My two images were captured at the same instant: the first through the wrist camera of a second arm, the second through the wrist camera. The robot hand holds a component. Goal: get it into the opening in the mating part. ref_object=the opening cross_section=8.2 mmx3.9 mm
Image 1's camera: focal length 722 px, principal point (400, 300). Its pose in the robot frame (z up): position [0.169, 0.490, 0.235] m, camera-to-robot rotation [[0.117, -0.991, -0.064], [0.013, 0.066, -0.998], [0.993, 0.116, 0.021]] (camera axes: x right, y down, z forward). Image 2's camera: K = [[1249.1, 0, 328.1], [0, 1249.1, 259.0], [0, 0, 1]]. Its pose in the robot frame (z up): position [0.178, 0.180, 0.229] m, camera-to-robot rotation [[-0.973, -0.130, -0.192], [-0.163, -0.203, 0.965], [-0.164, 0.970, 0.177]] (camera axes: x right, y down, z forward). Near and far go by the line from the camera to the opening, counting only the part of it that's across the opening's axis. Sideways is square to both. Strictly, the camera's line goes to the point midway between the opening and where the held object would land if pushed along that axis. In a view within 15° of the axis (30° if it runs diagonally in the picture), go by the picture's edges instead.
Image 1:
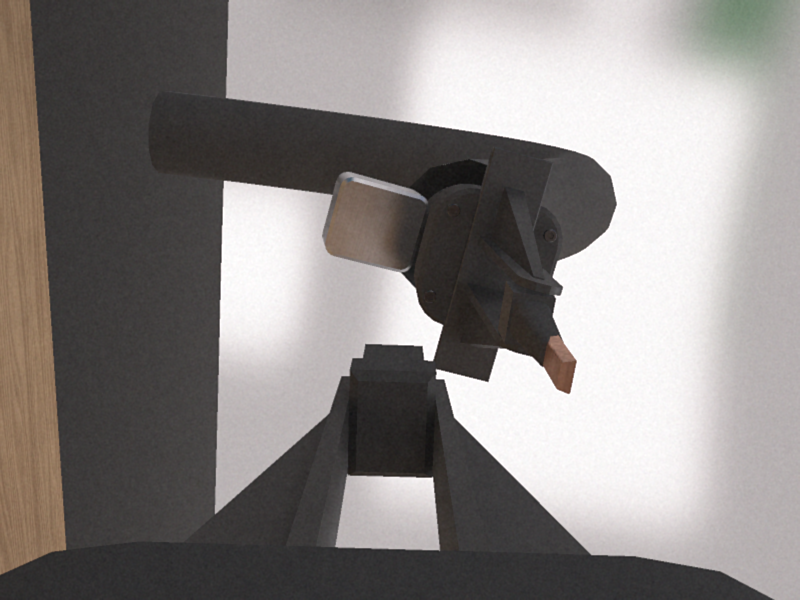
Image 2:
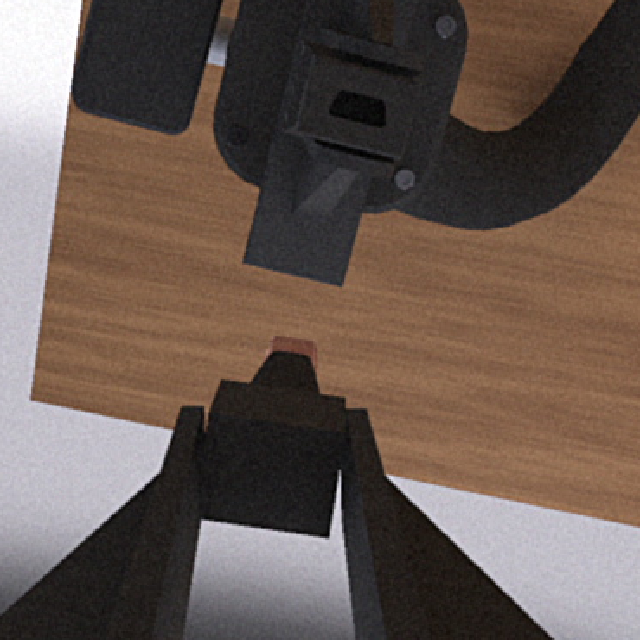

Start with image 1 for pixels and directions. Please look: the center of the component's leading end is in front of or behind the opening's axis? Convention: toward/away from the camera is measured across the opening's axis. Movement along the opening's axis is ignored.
behind

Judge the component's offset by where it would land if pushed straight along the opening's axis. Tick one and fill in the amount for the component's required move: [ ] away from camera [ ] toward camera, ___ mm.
Toward camera, 12.2 mm

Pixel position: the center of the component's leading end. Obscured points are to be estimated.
(566, 376)

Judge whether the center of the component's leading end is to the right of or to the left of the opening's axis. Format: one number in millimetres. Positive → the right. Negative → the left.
32.3

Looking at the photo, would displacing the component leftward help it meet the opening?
Yes

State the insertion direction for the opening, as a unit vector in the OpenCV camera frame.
[0.00, 0.19, -0.98]

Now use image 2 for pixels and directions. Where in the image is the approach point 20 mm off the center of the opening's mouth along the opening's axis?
(369, 118)

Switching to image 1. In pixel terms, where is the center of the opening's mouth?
(392, 382)

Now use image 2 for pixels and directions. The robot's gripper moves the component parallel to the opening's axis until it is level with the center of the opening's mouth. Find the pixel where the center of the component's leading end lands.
(292, 341)

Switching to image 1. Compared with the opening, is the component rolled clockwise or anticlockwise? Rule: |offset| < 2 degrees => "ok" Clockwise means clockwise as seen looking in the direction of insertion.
anticlockwise

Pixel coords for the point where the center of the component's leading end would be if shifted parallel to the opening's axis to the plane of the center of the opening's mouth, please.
(571, 383)

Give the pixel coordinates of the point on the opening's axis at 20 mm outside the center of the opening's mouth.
(393, 354)

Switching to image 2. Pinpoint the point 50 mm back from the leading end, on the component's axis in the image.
(271, 465)

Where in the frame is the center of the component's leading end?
(292, 348)

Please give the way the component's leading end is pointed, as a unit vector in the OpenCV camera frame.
[0.02, -0.17, 0.99]

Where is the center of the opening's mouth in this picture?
(359, 108)

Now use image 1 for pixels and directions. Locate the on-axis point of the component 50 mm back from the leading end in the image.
(523, 311)

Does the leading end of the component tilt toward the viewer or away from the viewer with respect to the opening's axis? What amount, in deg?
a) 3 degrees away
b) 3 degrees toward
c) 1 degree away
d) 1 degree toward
a

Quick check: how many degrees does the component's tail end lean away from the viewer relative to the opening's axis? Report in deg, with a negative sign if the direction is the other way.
-3

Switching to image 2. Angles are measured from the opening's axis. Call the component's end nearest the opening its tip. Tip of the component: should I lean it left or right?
Left.

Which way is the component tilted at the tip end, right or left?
Right
